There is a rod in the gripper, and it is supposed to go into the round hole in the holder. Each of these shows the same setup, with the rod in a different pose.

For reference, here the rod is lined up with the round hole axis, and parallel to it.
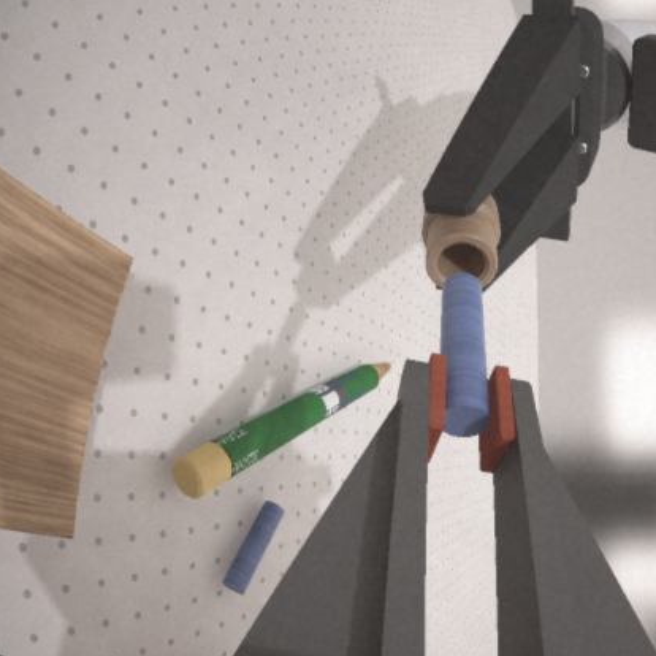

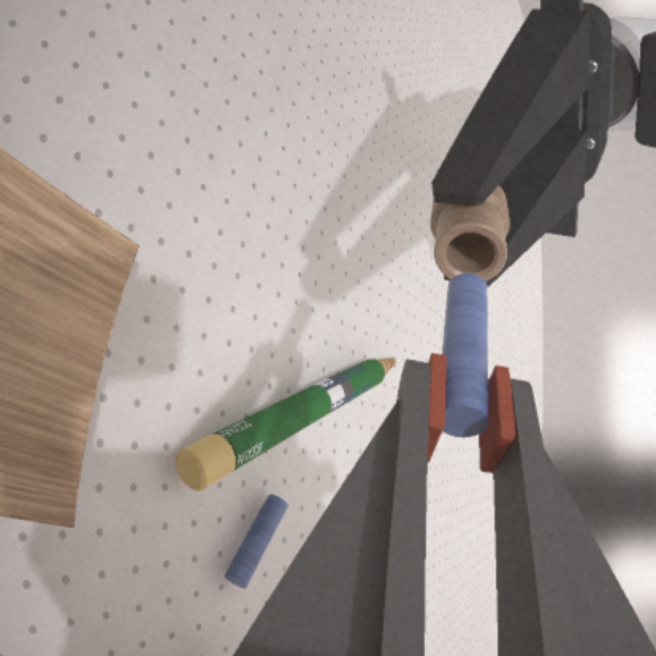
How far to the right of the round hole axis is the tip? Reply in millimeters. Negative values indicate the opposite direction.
-0.7
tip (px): x=467, y=289
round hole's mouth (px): x=470, y=255
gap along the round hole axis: 9.1 mm

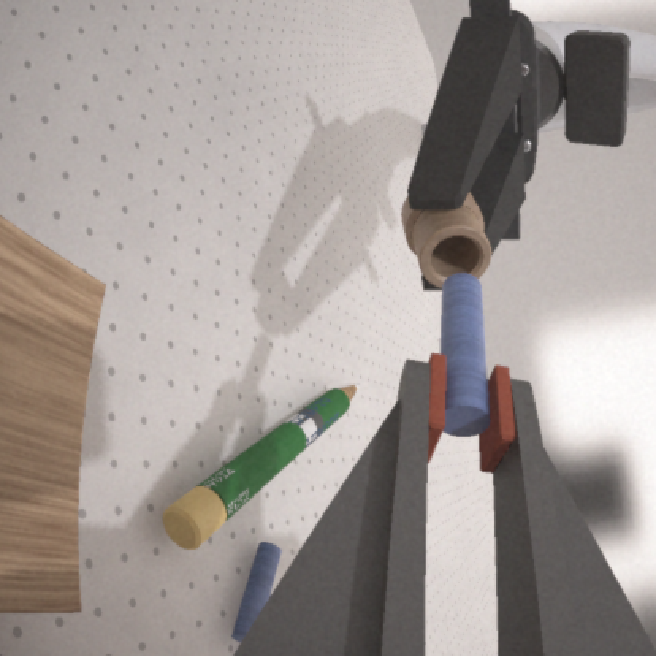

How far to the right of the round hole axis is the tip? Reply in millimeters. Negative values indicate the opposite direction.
-1.0
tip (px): x=461, y=289
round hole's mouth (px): x=456, y=259
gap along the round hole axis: 7.5 mm

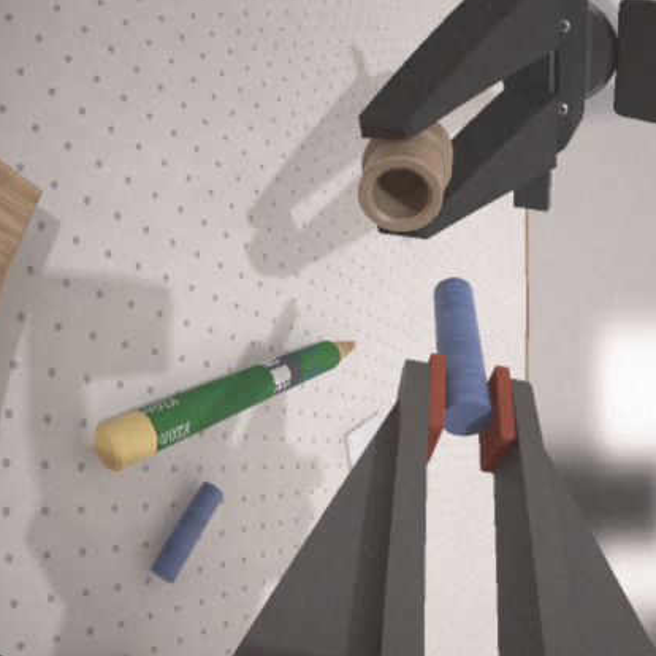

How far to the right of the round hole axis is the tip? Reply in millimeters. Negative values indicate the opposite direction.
11.8
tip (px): x=453, y=293
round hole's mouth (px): x=399, y=196
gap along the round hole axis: 2.2 mm
